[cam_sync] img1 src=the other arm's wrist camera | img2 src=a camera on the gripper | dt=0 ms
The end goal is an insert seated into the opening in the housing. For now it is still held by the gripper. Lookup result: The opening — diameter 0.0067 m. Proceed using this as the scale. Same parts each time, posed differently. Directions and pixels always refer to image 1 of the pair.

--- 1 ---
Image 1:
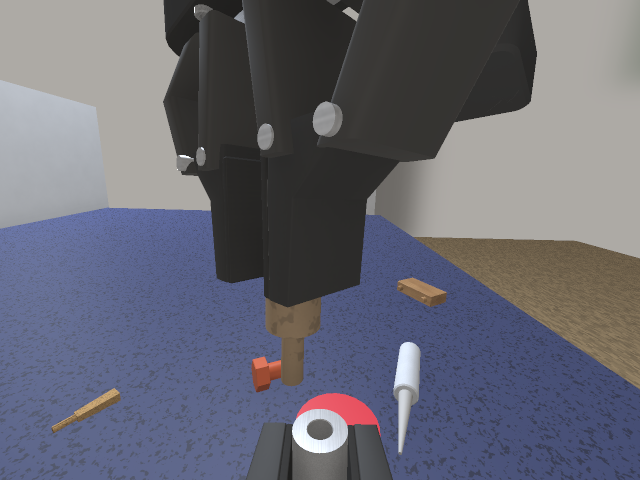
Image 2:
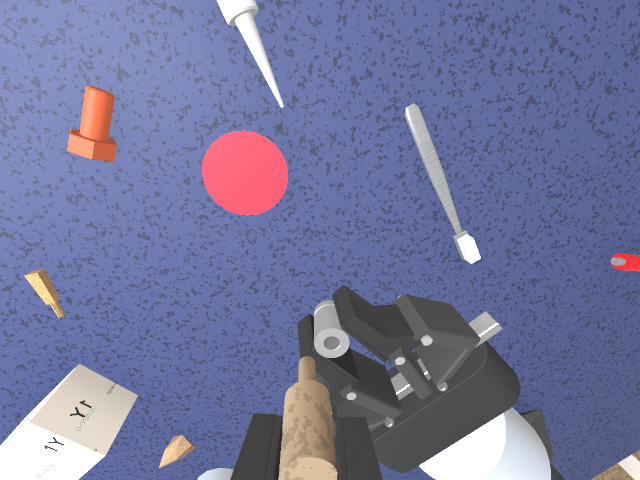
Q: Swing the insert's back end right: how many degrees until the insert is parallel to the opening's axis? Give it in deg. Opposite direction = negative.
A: -1

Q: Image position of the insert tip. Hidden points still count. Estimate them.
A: (292, 379)

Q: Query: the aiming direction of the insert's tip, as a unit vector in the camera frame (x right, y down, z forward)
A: [-0.03, 0.99, 0.14]

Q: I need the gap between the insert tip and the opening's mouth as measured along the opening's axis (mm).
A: 10

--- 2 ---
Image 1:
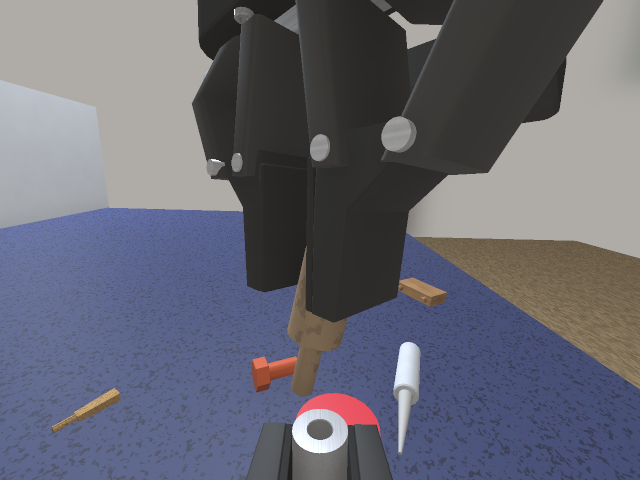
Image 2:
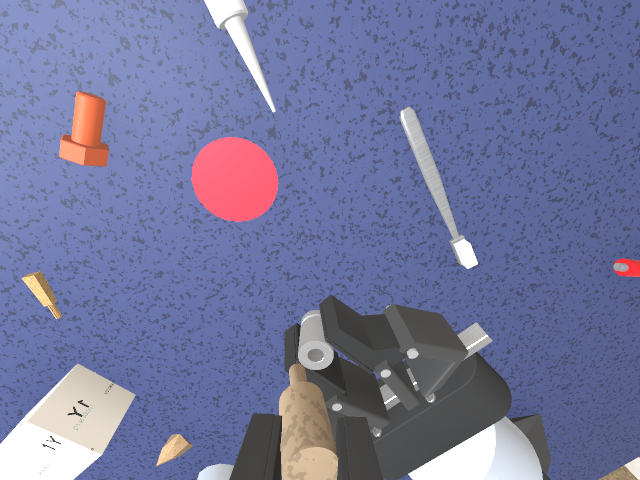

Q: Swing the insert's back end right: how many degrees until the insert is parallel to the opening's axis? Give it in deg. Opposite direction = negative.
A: -12

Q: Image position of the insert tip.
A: (301, 388)

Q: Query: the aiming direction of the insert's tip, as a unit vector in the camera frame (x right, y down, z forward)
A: [-0.22, 0.97, 0.14]

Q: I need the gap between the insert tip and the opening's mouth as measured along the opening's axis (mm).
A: 8

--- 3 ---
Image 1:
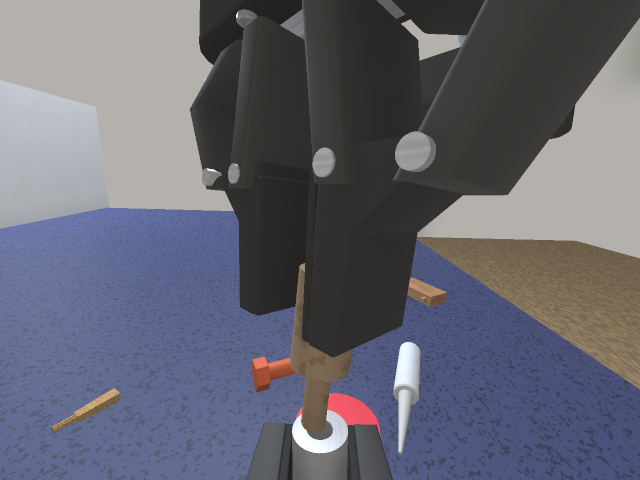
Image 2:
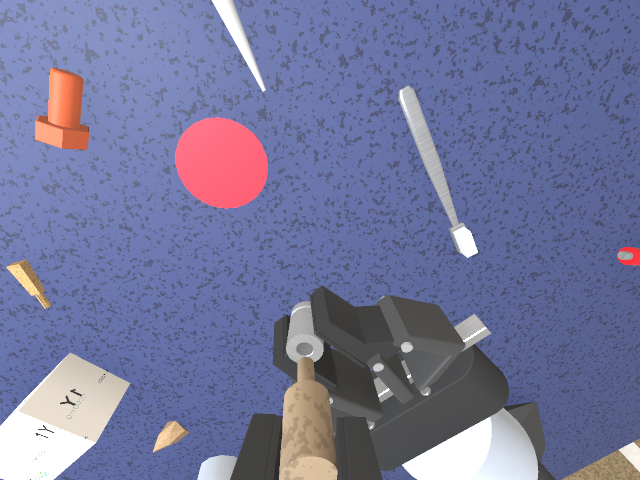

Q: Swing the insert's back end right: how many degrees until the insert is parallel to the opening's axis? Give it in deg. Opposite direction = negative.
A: -6

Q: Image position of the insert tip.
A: (313, 423)

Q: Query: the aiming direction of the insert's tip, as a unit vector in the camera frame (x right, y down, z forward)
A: [-0.10, 0.99, 0.11]

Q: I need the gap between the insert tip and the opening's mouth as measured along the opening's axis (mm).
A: 4
